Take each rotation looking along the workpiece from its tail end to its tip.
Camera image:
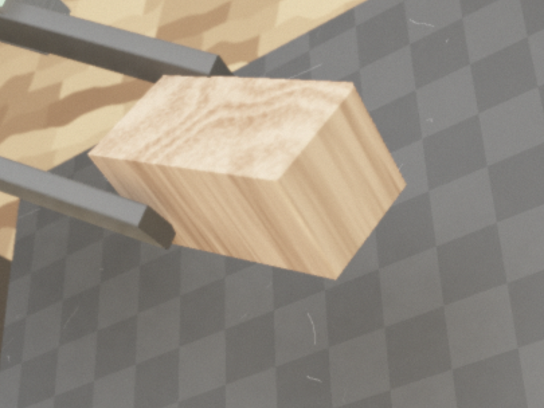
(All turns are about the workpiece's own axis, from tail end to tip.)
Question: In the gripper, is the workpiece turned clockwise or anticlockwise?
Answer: Anticlockwise

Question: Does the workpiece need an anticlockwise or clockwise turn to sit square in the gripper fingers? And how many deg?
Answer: 19° clockwise
